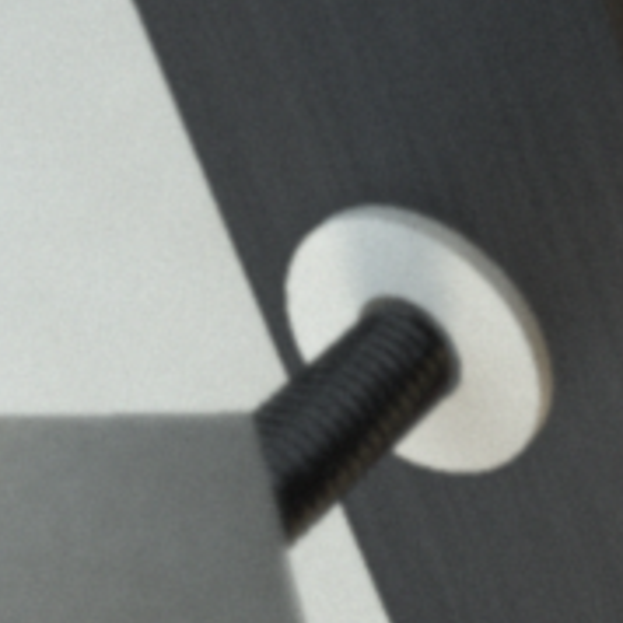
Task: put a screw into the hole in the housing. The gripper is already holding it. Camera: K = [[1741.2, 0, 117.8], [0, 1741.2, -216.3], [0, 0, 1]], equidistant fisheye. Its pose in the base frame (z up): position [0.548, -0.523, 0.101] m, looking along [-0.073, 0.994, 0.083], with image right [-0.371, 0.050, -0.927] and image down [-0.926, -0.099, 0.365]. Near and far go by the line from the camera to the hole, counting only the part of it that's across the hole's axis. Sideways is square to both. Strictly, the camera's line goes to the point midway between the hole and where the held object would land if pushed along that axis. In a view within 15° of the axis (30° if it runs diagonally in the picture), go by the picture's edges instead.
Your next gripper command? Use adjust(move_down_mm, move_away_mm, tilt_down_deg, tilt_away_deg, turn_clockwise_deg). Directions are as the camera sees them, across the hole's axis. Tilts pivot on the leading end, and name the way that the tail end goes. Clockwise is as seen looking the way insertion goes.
adjust(-0.2, 0.0, 0, 10, 0)
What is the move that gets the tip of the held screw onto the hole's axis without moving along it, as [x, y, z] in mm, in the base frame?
[0.1, 0.1, 0.1]
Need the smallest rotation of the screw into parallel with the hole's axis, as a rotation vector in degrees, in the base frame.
[-8, -4, -4]
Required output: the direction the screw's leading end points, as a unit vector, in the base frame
[-0.09, 0.81, -0.57]
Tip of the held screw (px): (404, 356)
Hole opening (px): (408, 349)
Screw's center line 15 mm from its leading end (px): (281, 469)
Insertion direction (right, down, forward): [0.67, -0.32, 0.67]
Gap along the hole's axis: 0.7 mm
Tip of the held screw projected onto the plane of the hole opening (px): (410, 351)
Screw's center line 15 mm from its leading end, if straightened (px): (262, 486)
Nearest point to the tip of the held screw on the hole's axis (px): (402, 355)
